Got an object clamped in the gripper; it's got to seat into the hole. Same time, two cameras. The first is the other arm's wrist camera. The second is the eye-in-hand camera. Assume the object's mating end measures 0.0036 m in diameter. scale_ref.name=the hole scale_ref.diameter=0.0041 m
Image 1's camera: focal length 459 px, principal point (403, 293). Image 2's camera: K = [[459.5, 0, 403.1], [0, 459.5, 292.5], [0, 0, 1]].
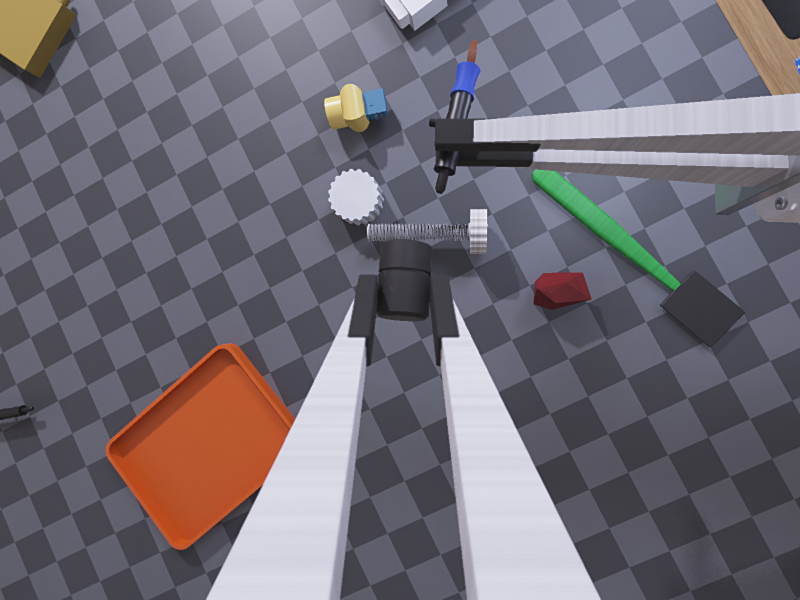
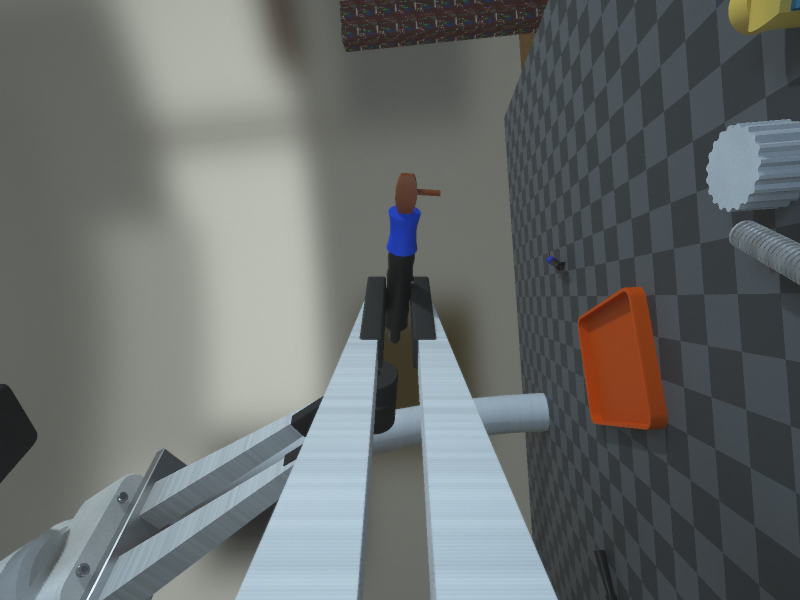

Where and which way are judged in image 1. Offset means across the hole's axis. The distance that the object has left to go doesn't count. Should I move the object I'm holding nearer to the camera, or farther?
I should move it nearer.
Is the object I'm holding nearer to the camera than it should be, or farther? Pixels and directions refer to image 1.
It's farther than it should be.
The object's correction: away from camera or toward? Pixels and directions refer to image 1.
Toward the camera.
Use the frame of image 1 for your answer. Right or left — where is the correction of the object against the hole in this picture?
Left
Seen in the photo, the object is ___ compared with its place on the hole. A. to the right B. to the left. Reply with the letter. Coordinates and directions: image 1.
A
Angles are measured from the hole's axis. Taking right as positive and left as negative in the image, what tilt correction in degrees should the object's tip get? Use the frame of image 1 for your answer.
10°
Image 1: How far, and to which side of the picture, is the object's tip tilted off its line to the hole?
10° to the left
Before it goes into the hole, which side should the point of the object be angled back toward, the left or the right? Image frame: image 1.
It should be angled back toward the right.
